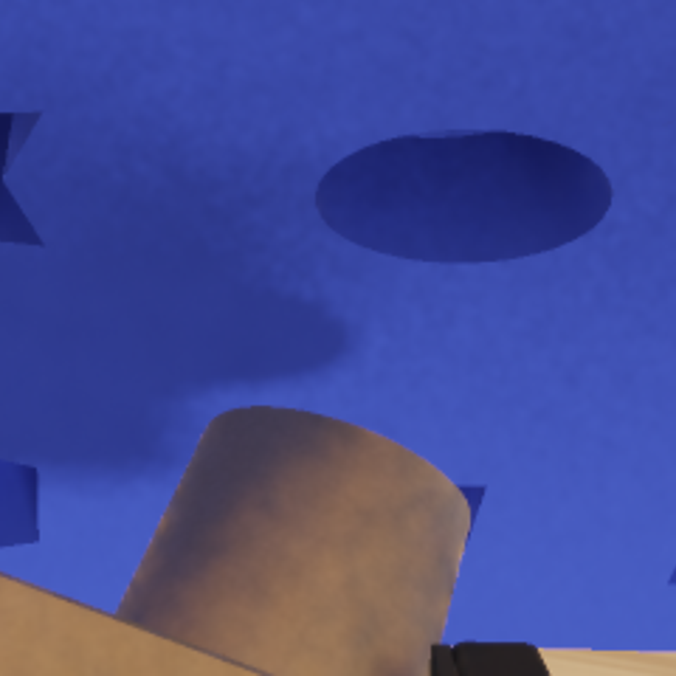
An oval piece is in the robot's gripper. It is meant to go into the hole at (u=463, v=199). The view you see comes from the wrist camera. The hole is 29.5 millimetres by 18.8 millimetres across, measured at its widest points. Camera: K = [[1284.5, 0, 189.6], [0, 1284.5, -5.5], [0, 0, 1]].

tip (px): (333, 476)
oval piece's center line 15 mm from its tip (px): (283, 611)
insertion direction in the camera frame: [0.00, -0.60, 0.80]
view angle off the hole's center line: 47°
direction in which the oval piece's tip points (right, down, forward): [0.37, -0.45, 0.81]
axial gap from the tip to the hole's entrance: 20.2 mm
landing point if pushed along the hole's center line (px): (316, 304)
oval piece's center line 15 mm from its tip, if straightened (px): (348, 636)
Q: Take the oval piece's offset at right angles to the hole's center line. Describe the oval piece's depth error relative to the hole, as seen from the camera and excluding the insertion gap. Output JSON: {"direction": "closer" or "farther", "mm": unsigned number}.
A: {"direction": "farther", "mm": 13.0}
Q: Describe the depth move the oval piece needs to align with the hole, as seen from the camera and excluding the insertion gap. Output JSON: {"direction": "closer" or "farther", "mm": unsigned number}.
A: {"direction": "closer", "mm": 13.0}
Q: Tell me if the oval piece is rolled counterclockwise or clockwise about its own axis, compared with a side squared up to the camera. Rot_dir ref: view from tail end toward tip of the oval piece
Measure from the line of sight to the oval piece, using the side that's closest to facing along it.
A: counterclockwise
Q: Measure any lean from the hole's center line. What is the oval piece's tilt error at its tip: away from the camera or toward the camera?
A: The tip is off by 12° away from the camera.
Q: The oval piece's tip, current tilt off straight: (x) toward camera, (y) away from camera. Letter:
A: y
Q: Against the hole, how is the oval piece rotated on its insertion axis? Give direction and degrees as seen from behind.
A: Anticlockwise 4°
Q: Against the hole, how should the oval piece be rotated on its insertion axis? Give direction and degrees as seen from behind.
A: Clockwise 4°
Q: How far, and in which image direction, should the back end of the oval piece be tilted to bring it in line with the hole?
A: 20° to the right
